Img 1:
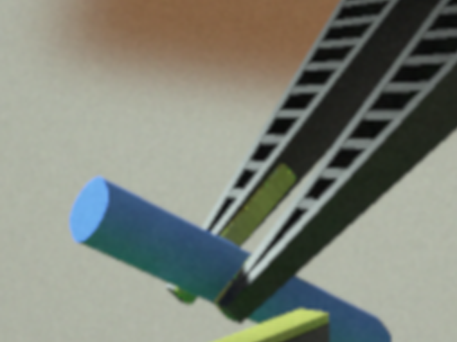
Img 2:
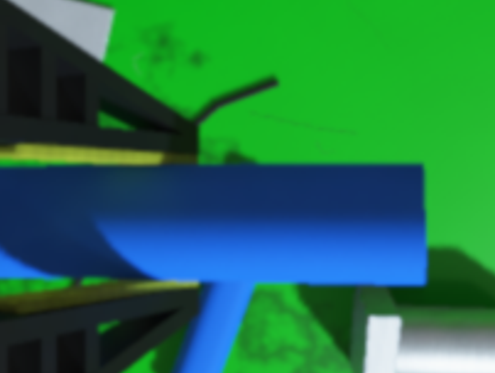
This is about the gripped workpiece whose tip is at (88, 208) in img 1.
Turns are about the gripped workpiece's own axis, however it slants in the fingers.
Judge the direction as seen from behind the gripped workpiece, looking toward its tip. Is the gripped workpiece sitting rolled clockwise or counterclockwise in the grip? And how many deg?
25.5 degrees counterclockwise
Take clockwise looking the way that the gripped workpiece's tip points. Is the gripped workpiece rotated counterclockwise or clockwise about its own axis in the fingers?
Counterclockwise
